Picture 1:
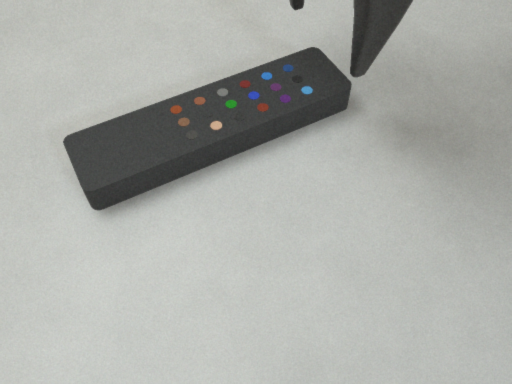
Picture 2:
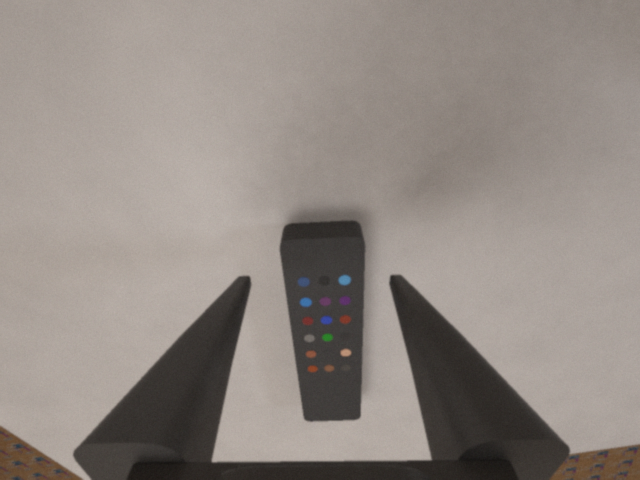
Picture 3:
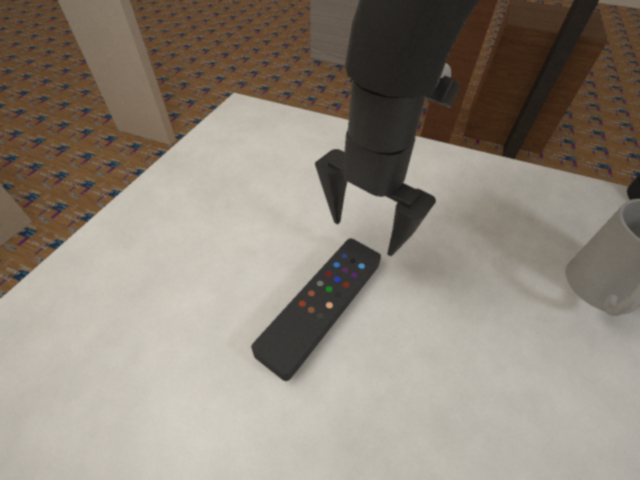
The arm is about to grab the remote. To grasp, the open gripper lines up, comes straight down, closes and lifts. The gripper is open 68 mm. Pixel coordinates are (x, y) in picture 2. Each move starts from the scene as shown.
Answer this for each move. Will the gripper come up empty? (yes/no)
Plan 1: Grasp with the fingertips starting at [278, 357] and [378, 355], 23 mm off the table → yes
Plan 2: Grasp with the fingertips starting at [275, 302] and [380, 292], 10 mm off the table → no
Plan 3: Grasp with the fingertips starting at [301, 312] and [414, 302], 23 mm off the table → yes
